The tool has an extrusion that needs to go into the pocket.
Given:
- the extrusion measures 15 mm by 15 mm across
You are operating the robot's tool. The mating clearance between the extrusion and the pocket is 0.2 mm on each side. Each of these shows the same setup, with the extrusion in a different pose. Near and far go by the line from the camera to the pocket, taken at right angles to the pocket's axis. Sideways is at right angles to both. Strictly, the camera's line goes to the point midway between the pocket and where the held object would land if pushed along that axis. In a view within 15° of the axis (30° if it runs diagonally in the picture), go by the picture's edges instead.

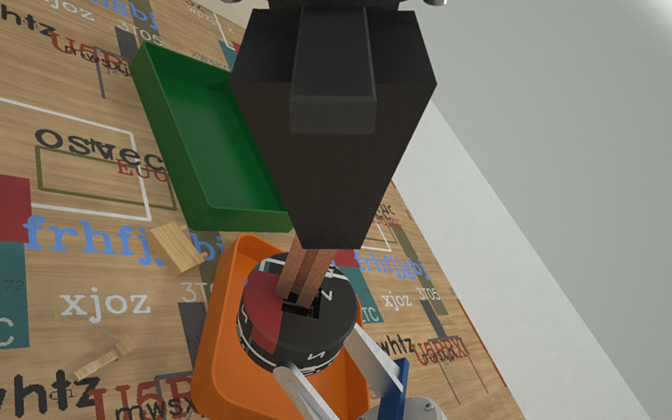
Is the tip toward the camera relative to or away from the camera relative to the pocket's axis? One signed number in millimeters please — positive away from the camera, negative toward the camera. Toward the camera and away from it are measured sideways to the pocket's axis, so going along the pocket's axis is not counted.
3
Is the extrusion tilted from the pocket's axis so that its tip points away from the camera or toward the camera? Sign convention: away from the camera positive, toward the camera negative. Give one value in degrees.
3
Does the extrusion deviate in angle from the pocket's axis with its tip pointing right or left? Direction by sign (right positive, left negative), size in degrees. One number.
-1
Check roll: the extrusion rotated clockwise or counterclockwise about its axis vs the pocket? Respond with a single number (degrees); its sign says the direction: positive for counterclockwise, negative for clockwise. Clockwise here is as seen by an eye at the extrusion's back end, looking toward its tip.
-12
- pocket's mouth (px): (302, 299)
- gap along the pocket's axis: 3 mm

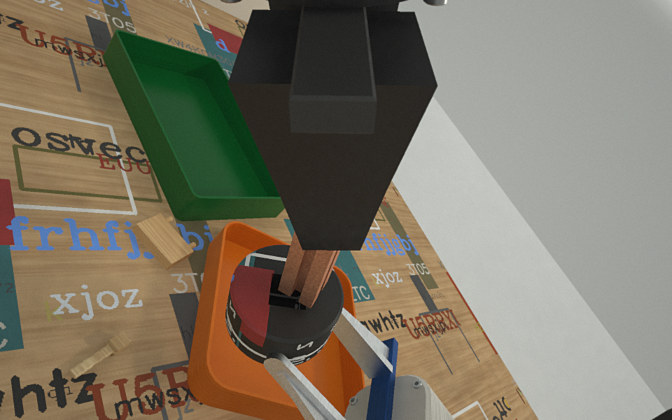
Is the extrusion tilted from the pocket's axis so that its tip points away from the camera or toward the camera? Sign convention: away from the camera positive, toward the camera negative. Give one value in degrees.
2
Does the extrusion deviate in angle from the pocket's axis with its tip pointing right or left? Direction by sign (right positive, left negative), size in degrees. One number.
1
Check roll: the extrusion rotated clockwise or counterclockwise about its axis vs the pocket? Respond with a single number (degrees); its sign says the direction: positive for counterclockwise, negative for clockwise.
-25
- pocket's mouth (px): (288, 291)
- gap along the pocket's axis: 6 mm

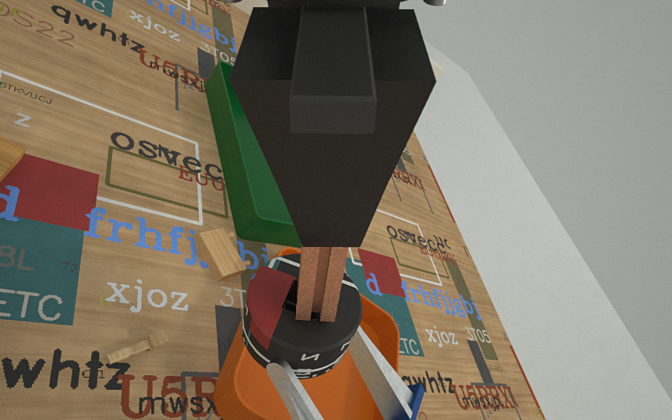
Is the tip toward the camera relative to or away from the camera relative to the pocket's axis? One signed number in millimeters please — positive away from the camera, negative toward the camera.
-3
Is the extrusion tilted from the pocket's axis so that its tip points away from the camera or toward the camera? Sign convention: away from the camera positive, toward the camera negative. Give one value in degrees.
-2
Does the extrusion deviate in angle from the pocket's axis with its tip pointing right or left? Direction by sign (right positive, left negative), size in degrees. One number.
8
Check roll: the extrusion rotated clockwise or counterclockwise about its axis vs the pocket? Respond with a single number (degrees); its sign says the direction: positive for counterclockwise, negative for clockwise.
14
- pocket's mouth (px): (305, 299)
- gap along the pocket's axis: 3 mm

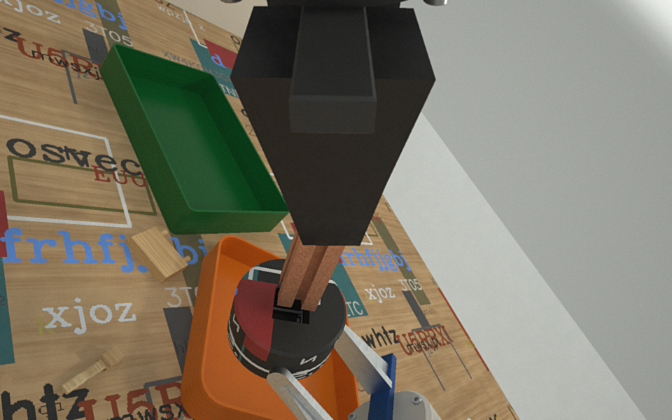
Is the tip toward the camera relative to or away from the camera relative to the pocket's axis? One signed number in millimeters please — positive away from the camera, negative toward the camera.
0
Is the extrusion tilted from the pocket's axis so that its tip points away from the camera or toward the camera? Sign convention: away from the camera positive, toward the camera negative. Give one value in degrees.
0
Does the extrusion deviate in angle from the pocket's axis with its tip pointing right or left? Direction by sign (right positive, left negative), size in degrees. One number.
0
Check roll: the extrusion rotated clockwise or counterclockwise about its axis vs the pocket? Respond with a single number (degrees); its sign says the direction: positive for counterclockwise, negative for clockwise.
0
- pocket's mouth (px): (292, 305)
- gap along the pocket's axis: 10 mm

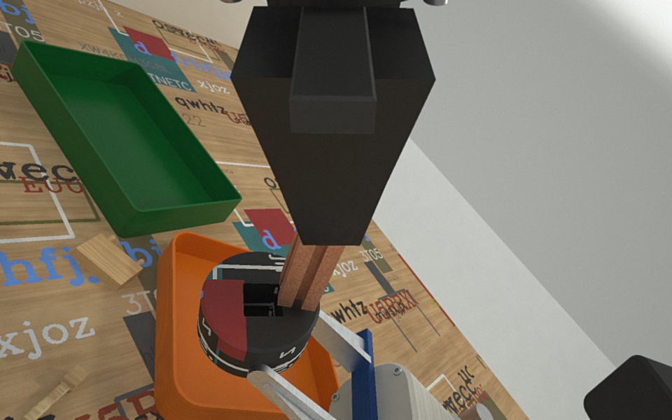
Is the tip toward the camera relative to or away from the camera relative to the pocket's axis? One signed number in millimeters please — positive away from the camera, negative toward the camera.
5
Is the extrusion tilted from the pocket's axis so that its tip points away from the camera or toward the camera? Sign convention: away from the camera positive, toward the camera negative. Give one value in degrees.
0
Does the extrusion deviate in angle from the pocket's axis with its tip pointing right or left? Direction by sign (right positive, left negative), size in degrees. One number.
-1
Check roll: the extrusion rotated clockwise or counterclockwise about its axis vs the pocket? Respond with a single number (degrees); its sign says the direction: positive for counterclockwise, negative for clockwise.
-10
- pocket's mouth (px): (262, 299)
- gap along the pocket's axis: 5 mm

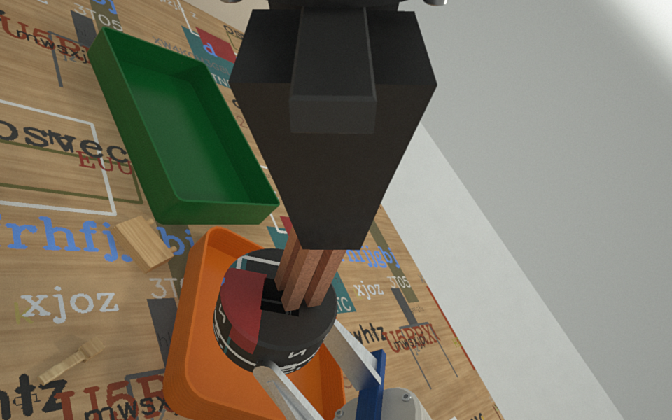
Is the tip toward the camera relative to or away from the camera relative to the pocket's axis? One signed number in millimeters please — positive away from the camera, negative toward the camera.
4
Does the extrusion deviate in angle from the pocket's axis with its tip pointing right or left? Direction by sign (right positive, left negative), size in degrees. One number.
2
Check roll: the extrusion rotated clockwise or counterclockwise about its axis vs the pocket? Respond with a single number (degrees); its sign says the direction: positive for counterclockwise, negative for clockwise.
22
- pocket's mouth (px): (281, 296)
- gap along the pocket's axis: 2 mm

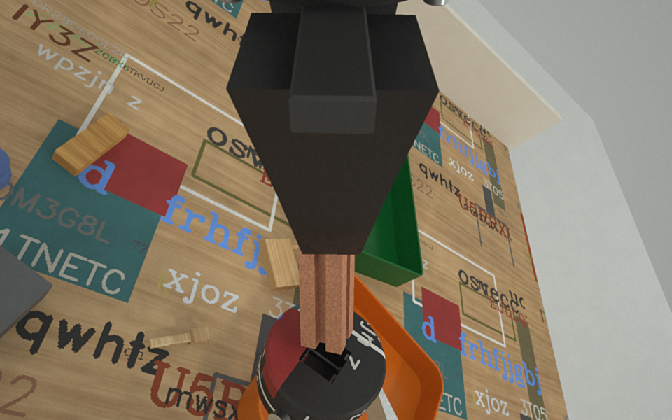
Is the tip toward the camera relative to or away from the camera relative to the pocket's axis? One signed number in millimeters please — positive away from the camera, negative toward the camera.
0
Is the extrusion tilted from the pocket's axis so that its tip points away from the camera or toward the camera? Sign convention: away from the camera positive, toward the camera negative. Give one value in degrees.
-18
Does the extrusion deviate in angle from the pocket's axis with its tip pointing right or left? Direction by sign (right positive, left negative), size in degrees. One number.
24
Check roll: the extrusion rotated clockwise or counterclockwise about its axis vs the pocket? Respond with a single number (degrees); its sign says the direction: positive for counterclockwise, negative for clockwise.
9
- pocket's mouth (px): (325, 355)
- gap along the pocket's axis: 11 mm

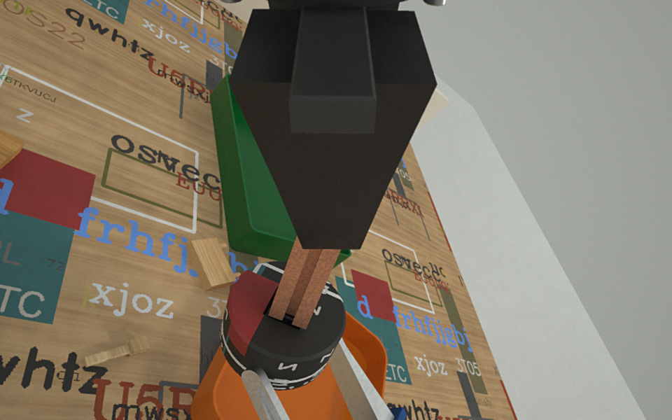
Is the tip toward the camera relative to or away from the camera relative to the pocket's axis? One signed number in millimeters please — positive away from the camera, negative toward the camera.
-2
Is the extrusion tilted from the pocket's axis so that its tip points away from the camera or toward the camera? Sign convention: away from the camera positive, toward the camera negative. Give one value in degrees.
-6
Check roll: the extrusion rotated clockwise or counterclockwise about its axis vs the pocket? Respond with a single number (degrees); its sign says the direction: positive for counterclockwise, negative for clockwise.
4
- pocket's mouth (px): (287, 307)
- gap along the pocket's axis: 3 mm
